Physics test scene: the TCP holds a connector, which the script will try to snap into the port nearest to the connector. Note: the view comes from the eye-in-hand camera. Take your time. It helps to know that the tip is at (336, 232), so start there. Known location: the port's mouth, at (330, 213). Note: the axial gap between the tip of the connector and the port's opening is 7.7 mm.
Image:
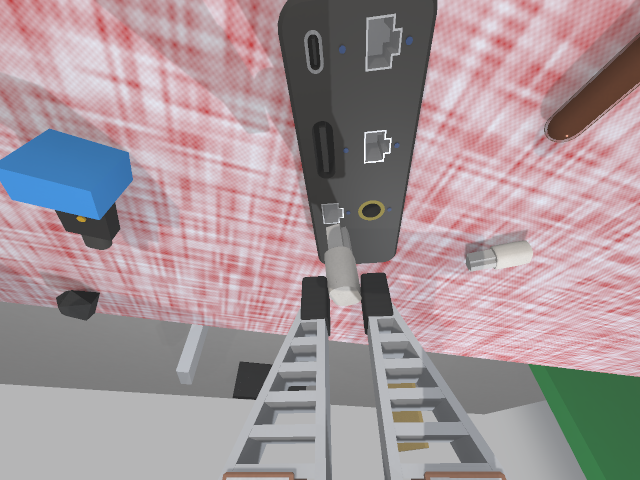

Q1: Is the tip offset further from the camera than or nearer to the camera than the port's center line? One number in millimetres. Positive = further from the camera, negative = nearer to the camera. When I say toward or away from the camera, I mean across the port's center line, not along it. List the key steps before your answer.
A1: Tip at (336, 232), port at (330, 213)
Gap along the axis ≈ 7.7 mm
Pushed straight in, it lands at (335, 221)
Its miss has a component of 7.9 px further from the camera
Scale that way ≈ 1.49 px/mm
Offset = 7.9 / 1.49 = 5.3 mm
So: +5.3

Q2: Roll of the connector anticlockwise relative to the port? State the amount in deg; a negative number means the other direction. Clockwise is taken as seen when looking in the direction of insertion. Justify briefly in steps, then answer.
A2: Across its tip, its midline runs from (327, 235) to (345, 230)
Matched to the port, that would run from (327, 233) to (345, 231)
So it's rolled about 15° anticlockwise
So: +15

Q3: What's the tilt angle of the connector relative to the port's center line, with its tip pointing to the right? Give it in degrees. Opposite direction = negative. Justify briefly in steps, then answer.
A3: Tip at (336, 232)
30 mm back along its center line: (344, 286)
If it were straight, that would be at (339, 286)
The difference has a component of 4.7 px to the right
At about 2.47 px/mm, that's 4.7 / 2.47 = 1.9 mm
Its back end leans asin(1.9 / 30) = 4° that way, so its tip points to the left
So: -4

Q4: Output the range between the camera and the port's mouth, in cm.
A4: 12.7 cm

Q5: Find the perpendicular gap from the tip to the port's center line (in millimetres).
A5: 5.8
